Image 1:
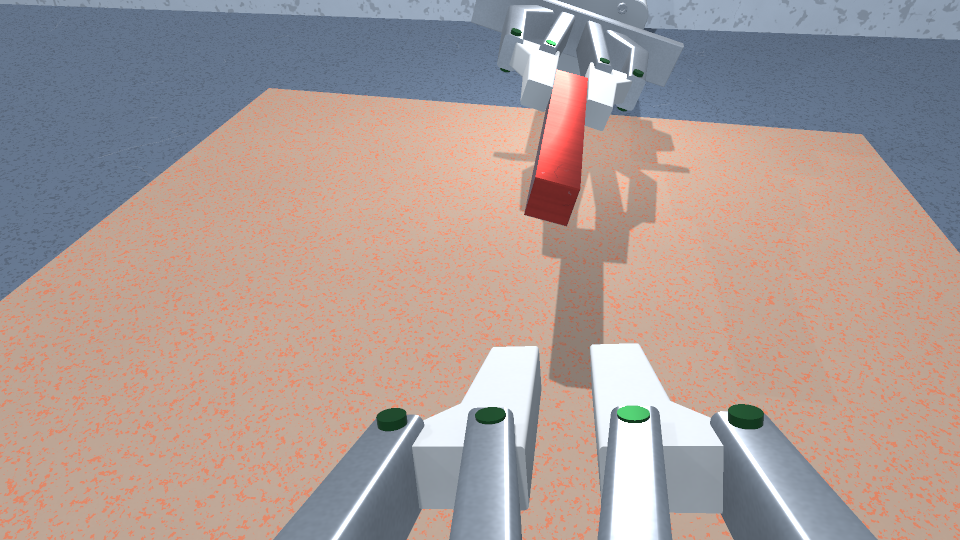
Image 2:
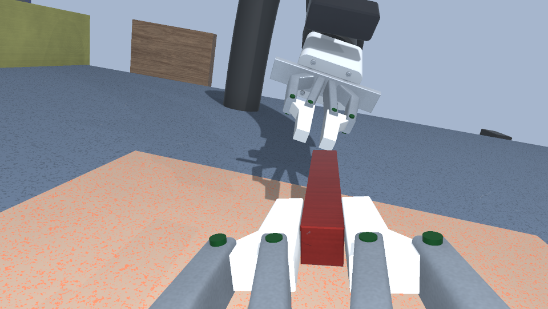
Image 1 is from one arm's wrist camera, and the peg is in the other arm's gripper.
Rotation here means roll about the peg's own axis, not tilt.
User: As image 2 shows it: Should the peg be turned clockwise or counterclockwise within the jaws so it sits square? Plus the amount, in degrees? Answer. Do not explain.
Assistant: counterclockwise, 3.5°
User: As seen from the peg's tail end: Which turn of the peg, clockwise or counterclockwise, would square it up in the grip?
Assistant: counterclockwise
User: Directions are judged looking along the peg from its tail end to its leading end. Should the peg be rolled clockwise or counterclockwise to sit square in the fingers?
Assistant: counterclockwise
